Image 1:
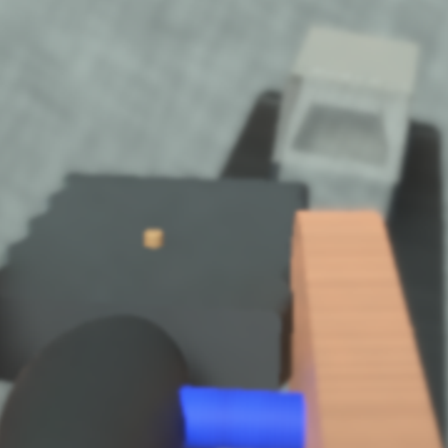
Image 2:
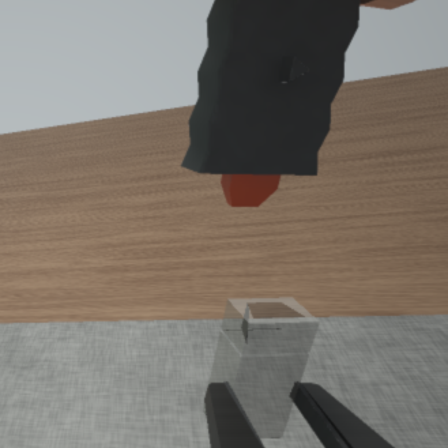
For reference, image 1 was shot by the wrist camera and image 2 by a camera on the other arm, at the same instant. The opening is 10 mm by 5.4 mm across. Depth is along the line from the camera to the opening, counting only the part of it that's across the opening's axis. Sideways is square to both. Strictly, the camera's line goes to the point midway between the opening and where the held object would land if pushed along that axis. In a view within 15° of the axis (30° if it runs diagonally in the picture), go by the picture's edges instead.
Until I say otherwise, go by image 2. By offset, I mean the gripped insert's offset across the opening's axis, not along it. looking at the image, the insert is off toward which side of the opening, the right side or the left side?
the left side
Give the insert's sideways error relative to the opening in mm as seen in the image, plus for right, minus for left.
-8.6 mm
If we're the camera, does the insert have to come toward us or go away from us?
away from us
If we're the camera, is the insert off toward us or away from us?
toward us
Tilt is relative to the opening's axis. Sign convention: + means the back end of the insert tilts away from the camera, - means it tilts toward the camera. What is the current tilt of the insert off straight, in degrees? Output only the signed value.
+6
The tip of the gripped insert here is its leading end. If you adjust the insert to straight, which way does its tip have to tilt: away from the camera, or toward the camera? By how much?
Away from the camera, 6 degrees
